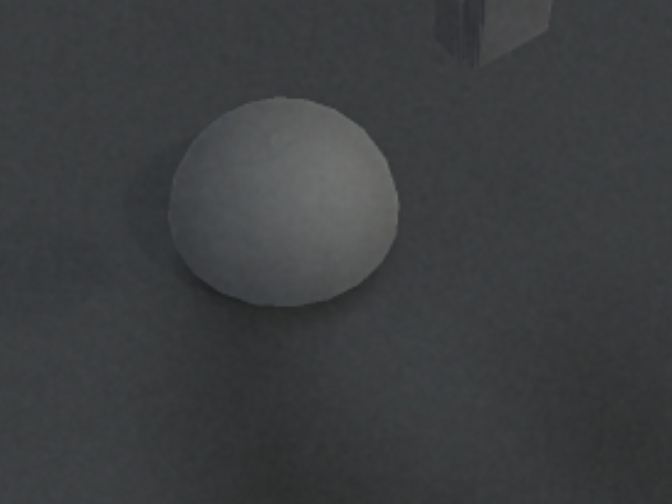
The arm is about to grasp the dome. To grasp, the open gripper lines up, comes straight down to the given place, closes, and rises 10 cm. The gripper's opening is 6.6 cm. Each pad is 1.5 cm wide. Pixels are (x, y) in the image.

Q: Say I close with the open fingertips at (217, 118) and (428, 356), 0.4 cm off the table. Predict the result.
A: It's held firmly, and lifts cleanly.
